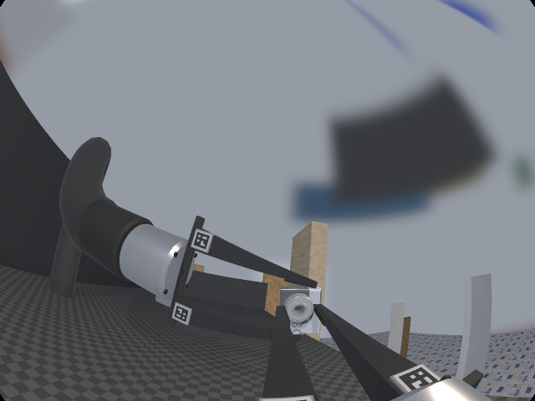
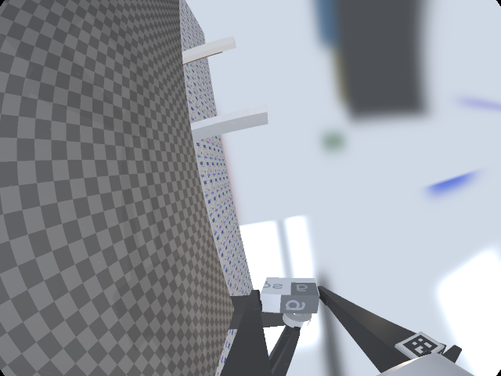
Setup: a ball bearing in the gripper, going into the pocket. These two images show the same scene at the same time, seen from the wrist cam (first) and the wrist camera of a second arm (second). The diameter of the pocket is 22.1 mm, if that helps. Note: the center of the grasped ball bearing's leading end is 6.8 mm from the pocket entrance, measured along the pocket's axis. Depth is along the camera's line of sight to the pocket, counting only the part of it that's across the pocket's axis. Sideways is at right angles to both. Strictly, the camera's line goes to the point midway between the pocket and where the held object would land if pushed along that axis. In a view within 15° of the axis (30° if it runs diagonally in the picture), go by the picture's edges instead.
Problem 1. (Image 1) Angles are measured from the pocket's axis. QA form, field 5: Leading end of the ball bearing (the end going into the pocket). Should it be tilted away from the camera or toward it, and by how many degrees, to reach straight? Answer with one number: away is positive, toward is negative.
12°
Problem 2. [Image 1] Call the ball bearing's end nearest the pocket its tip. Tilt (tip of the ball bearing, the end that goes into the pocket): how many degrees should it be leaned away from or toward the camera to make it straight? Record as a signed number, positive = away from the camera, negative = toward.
12°
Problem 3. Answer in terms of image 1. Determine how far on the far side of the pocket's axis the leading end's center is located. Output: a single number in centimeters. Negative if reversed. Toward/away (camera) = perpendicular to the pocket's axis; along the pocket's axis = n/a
-0.80
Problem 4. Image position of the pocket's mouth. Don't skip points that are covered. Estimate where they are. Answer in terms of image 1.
(300, 312)
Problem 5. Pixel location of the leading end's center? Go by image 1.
(297, 305)
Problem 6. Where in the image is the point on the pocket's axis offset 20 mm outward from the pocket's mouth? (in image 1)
(303, 319)
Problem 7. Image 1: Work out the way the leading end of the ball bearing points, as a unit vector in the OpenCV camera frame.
[-0.06, 0.09, 0.99]
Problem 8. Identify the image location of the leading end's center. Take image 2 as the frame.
(298, 313)
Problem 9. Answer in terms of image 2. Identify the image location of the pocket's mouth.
(289, 303)
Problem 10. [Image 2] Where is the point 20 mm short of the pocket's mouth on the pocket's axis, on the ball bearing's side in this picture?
(287, 324)
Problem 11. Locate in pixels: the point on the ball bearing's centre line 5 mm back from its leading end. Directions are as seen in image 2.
(296, 317)
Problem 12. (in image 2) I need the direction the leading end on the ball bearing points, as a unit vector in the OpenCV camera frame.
[0.16, -0.99, -0.05]
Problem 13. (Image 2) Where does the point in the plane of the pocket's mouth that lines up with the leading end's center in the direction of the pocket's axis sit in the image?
(299, 305)
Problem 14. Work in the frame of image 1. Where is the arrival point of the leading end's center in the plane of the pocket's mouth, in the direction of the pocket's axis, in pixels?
(296, 303)
